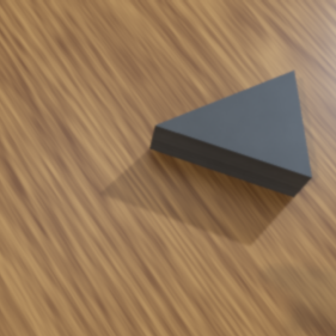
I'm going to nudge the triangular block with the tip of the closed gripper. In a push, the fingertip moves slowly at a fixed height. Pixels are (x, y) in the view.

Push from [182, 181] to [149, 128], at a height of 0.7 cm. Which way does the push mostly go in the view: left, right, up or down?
up

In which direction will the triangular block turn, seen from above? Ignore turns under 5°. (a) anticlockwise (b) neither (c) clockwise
c
